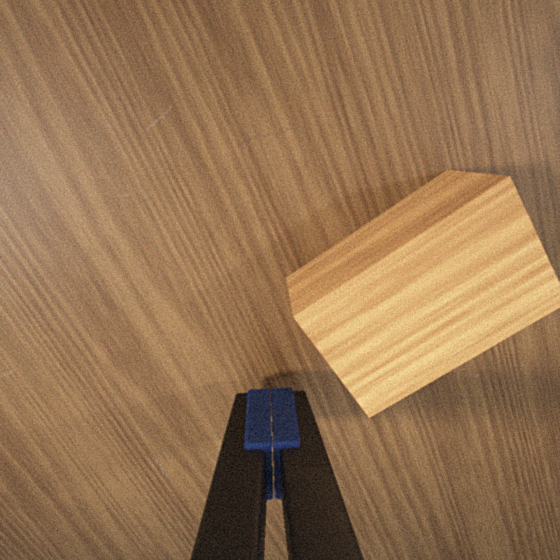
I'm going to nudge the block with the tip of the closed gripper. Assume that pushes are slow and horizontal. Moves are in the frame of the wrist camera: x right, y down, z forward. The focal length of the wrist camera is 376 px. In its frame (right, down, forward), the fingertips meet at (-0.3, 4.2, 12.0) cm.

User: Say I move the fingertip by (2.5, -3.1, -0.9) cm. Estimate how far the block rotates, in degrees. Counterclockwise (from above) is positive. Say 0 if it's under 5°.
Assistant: 0

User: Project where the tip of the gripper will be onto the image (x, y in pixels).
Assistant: (354, 319)
